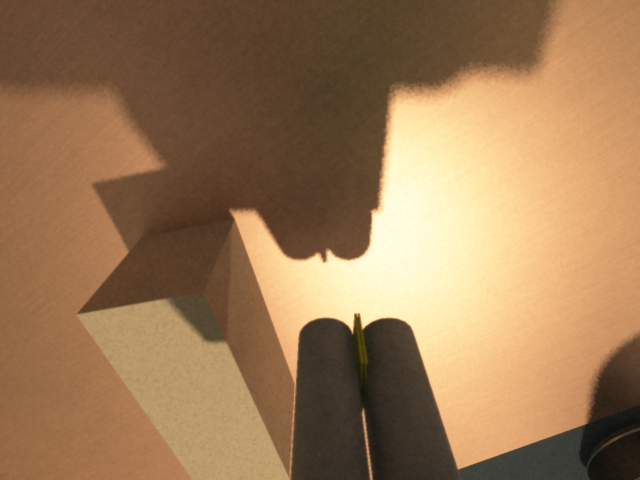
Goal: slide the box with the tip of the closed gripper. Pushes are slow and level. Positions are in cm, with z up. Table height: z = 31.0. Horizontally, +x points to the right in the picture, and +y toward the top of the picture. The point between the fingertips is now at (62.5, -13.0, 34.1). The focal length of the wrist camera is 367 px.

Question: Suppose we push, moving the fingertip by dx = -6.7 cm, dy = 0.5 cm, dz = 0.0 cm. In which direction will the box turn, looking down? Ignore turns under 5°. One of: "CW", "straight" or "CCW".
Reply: CCW

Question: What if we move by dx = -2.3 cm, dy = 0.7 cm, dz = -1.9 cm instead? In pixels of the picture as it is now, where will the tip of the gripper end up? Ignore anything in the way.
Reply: (271, 278)

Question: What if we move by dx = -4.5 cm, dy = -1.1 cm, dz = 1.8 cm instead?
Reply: (157, 441)

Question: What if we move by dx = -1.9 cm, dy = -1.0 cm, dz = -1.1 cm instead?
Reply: (285, 341)
